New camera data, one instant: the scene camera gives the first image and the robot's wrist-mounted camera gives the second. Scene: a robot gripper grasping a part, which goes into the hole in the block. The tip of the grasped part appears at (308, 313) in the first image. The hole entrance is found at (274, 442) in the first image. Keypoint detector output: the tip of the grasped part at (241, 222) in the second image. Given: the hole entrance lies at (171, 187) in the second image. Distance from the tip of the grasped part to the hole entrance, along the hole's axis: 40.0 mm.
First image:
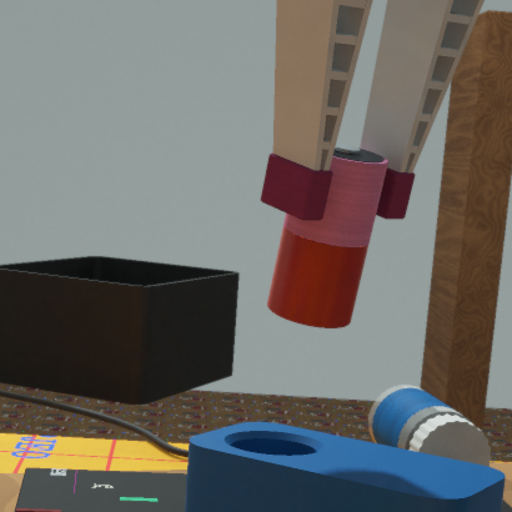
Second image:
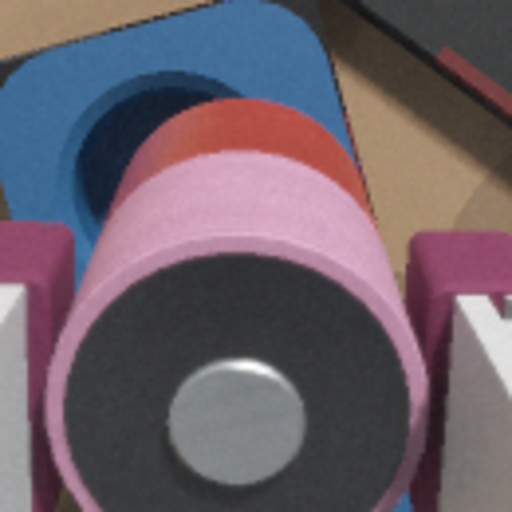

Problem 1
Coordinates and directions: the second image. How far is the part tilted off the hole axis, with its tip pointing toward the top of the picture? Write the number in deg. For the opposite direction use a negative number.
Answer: 12
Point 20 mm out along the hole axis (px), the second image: (166, 193)
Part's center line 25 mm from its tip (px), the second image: (239, 300)
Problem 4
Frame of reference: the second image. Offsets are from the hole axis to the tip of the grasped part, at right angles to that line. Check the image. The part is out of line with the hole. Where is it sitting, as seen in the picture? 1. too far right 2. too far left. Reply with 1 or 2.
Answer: 1
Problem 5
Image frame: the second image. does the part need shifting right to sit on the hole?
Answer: no
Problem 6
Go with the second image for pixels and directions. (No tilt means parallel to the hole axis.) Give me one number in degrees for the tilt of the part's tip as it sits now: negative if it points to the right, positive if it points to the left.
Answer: -2°
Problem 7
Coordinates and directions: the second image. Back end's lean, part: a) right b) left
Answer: b
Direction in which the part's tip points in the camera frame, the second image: [0.01, -0.19, 0.98]
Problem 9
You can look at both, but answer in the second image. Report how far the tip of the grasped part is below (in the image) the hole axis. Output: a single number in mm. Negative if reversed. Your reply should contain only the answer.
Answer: 2
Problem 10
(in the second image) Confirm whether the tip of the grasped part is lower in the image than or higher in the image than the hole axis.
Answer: Lower
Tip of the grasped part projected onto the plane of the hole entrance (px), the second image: (235, 204)
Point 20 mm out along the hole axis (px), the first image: (278, 378)
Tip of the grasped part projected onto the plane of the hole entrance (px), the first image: (298, 441)
